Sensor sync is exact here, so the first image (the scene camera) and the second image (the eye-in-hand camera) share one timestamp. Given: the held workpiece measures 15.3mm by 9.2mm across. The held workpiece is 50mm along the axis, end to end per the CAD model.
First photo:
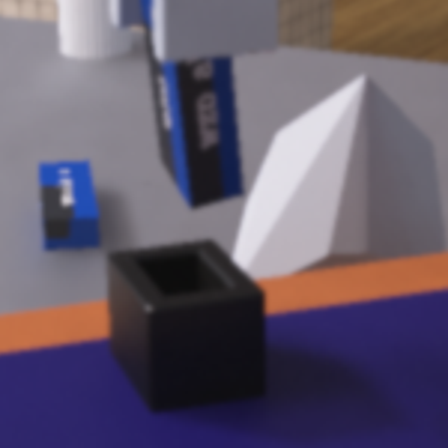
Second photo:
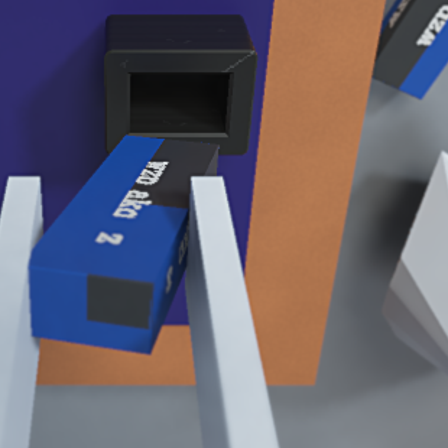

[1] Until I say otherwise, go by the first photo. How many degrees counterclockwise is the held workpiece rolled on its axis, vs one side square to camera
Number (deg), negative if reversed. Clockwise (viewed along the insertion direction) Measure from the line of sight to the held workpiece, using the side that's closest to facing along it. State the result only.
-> +16.1

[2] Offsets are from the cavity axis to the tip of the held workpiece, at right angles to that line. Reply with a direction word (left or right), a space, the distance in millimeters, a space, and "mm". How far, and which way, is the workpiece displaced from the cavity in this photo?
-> right 3.5 mm

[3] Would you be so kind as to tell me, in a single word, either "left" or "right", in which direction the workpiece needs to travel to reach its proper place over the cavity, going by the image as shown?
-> left

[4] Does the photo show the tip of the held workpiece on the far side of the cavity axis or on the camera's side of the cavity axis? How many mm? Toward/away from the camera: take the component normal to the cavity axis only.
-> Camera's side, 1.3 mm

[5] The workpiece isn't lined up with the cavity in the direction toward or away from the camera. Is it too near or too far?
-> Too near

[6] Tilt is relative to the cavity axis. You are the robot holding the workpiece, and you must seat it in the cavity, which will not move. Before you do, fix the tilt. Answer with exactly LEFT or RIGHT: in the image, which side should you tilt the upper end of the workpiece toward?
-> RIGHT

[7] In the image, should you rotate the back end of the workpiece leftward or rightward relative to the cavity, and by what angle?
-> Rightward, 4.3°

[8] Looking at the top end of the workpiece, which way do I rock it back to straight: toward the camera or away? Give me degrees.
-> Away from the camera, 16.7°
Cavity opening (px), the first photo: [182, 271]
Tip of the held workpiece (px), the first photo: [201, 178]
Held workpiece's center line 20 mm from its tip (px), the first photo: [190, 76]
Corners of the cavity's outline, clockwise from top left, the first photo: [136, 258], [198, 249], [232, 285], [166, 295]
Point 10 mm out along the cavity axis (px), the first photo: [181, 216]
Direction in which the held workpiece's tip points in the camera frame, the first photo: [0.15, 0.81, 0.57]
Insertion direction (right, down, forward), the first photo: [0.05, 0.95, 0.32]
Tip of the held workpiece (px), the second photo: [170, 166]
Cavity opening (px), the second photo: [178, 105]
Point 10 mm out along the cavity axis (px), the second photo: [182, 130]
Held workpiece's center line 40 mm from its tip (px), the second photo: [107, 272]
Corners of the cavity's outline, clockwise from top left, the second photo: [130, 75], [230, 75], [225, 134], [129, 134]
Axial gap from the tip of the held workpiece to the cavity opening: 17.0 mm
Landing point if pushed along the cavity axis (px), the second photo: [165, 120]
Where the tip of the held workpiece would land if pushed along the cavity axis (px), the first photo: [203, 274]

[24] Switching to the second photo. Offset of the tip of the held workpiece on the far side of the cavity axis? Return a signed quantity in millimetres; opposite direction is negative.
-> +2.5

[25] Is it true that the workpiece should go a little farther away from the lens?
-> No
